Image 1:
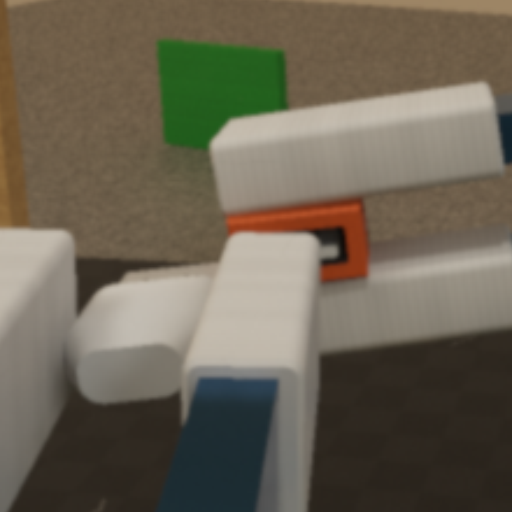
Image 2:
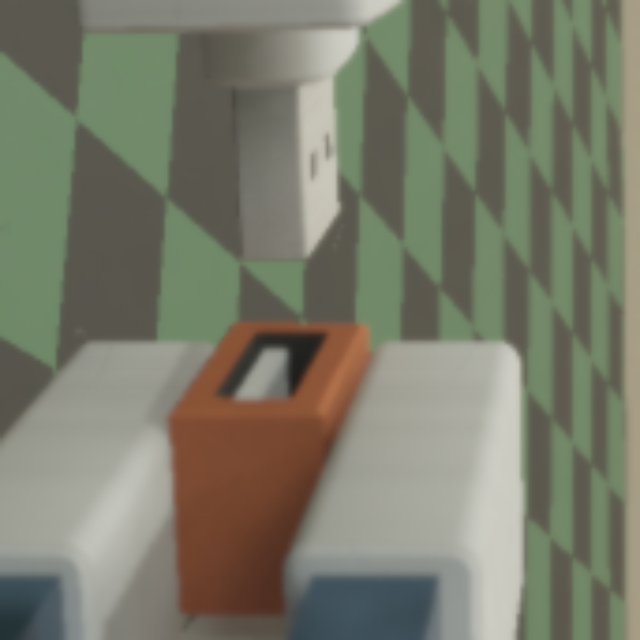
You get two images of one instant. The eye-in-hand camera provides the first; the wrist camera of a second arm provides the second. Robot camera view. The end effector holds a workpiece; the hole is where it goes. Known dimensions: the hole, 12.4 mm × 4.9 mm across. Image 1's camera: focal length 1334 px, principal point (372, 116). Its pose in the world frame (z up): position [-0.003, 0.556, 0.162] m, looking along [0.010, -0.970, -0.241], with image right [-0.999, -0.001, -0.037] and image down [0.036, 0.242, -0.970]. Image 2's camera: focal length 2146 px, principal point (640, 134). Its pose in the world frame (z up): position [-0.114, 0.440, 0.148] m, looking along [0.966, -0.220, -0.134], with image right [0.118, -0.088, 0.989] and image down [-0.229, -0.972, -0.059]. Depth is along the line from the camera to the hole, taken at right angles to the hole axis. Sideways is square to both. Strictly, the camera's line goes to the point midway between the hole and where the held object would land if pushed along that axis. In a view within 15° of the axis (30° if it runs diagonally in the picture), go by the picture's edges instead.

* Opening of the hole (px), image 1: (297, 250)

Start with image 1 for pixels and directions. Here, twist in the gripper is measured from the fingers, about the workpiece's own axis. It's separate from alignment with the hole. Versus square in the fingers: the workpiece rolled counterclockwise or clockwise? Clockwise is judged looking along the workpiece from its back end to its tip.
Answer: Counterclockwise
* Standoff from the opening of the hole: 4.0 mm
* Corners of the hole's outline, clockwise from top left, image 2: (255, 330), (330, 331), (293, 398), (211, 397)
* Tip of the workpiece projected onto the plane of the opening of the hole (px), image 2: (293, 291)
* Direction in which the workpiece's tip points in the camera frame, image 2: [0.01, 0.97, 0.23]
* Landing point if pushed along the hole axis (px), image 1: (182, 275)
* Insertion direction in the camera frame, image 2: [0.00, 0.97, 0.23]
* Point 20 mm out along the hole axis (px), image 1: (286, 296)

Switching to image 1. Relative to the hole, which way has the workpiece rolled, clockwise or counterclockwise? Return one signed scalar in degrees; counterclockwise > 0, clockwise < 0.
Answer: 0
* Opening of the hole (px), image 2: (273, 363)
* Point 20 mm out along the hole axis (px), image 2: (260, 47)
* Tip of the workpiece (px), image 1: (177, 284)
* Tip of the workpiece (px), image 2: (291, 236)

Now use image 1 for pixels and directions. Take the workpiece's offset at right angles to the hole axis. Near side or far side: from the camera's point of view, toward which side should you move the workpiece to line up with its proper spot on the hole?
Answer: Near side

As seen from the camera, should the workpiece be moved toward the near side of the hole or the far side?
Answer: near

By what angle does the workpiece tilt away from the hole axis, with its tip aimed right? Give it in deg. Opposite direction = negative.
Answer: 0
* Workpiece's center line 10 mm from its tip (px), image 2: (284, 93)
